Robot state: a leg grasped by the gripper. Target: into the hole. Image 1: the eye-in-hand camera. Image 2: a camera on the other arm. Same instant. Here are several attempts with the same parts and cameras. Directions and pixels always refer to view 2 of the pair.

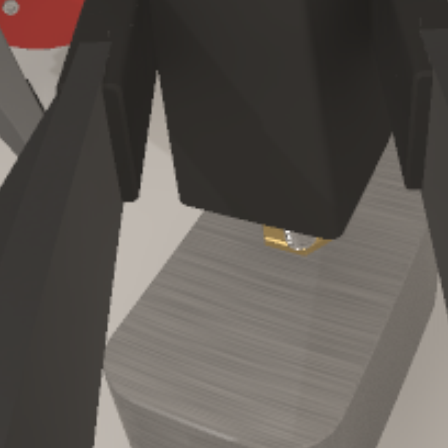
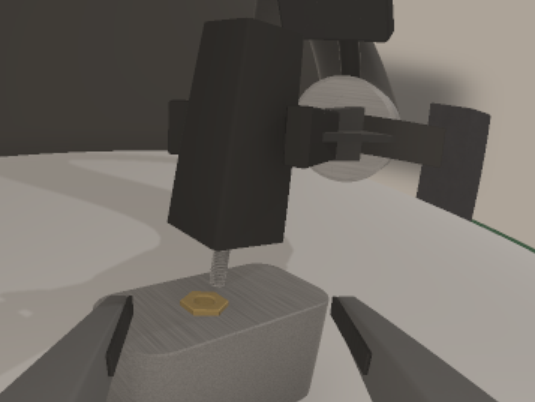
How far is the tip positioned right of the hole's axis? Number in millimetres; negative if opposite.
3.9
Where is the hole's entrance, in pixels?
(204, 300)

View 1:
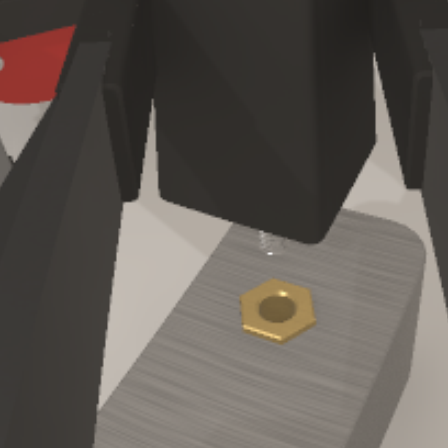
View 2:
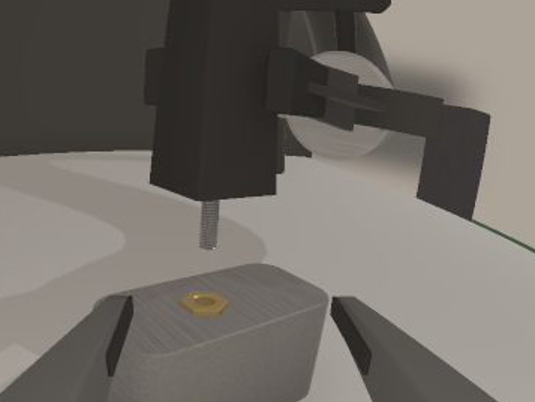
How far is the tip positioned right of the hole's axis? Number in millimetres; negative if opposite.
0.0
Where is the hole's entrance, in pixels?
(204, 300)
